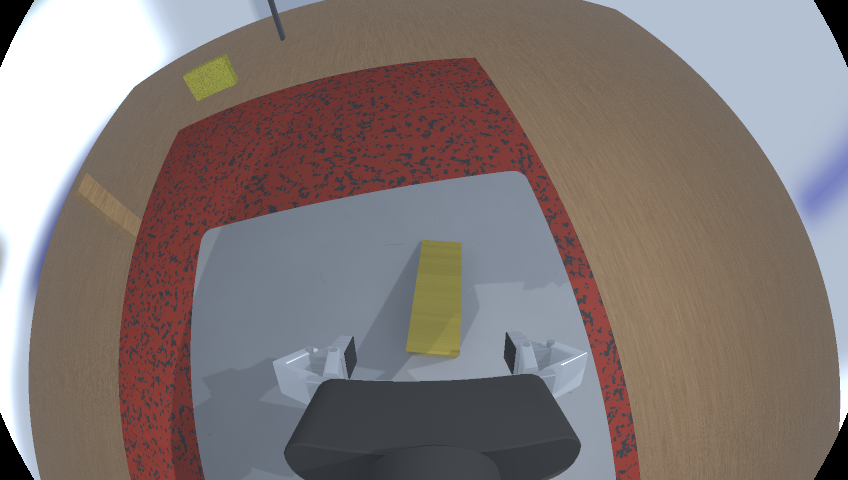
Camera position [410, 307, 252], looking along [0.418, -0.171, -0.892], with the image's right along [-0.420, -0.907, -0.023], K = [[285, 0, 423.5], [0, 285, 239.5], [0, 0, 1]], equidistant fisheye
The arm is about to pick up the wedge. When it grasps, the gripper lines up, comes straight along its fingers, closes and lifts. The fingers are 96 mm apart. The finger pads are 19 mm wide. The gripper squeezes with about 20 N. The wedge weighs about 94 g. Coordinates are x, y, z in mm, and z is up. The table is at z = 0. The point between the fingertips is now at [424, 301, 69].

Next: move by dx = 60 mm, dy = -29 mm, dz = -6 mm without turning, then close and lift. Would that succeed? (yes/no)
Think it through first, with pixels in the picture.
Open fingertips: [365, 257] and [496, 253]
Their height above the table: 63 mm
Way in: clear.
Between the pads: nothing. They close 38 mm to the side of it.
Answer: no
